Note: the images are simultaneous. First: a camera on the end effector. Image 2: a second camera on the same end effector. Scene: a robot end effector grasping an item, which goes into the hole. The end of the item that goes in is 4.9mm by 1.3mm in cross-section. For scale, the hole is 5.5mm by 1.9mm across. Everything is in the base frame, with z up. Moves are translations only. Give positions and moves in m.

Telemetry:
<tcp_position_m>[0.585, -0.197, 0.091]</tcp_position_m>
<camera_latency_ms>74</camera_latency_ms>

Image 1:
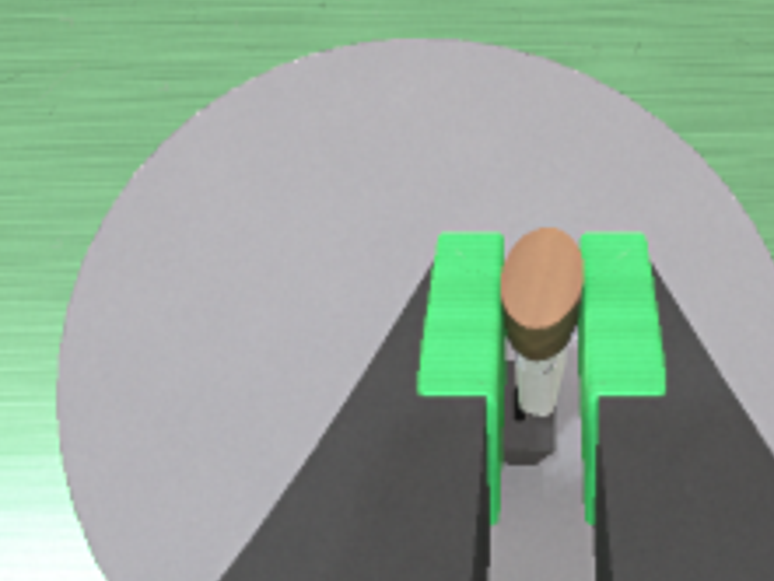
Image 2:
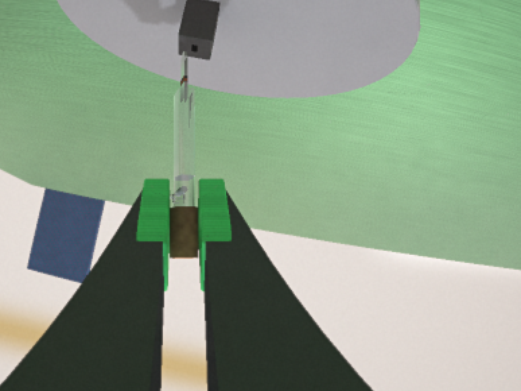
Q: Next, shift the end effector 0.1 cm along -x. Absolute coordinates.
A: [0.584, -0.197, 0.091]

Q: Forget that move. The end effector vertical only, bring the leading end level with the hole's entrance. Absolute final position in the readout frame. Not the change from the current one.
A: [0.585, -0.197, 0.089]
